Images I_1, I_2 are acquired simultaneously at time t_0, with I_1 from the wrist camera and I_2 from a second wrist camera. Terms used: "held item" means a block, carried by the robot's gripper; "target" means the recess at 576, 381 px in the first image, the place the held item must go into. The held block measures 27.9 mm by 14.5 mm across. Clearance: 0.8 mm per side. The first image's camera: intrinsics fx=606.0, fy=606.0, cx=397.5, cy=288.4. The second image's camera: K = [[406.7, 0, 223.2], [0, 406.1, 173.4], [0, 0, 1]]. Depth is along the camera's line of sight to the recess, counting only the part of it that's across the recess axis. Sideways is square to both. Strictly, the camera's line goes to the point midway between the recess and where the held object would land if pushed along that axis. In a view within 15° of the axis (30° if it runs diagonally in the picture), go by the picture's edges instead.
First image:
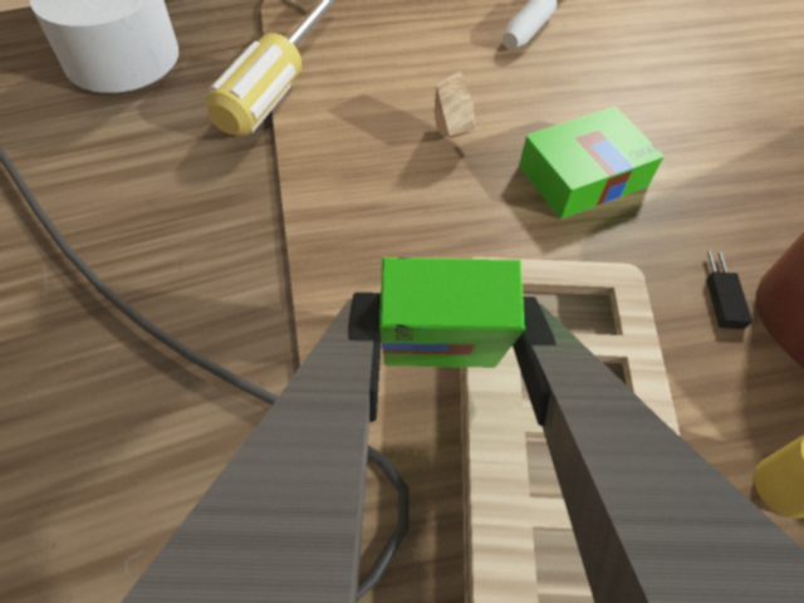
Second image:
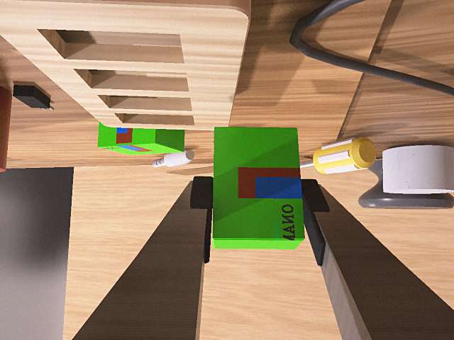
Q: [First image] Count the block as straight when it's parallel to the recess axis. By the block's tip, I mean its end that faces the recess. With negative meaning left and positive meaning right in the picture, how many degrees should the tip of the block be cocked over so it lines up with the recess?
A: 5°
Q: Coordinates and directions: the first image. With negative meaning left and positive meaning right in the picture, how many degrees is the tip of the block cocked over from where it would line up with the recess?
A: -5°
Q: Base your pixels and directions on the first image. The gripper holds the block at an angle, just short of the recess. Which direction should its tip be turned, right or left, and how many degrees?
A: Right, 5 degrees
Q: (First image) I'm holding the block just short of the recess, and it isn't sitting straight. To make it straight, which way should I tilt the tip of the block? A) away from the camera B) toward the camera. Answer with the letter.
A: B
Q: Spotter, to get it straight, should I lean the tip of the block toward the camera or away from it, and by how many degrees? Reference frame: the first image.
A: Toward the camera, 14°
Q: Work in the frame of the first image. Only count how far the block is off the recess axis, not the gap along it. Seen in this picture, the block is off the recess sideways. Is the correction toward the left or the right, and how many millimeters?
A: Toward the right, 36 mm
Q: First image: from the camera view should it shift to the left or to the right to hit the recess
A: to the right
